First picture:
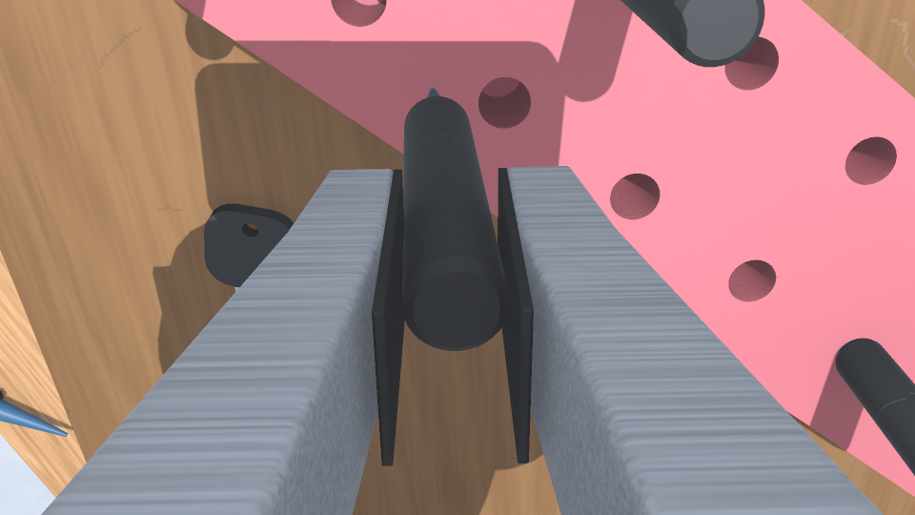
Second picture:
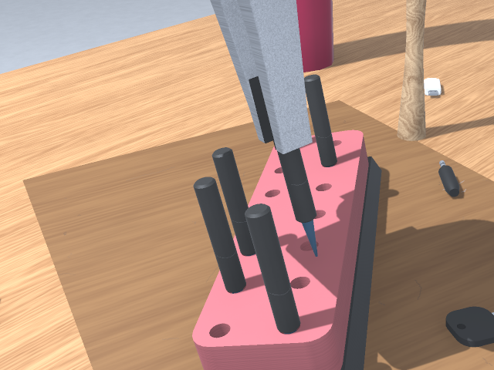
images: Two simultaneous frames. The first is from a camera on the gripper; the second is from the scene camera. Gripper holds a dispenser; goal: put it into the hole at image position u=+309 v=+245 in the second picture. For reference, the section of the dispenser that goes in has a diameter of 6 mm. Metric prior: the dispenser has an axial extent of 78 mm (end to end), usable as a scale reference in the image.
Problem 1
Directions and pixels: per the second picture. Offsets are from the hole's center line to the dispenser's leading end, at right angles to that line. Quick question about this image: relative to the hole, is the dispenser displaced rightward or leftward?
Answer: It's displaced rightward.
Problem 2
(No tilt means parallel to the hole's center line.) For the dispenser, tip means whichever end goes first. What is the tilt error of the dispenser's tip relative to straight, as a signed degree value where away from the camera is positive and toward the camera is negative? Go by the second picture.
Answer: -2°
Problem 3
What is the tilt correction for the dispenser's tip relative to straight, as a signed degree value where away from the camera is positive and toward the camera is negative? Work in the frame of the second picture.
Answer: +2°
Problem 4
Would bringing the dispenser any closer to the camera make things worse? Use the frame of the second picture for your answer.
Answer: Yes
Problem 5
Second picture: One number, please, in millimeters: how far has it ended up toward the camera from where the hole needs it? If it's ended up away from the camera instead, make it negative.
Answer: +12.8 mm
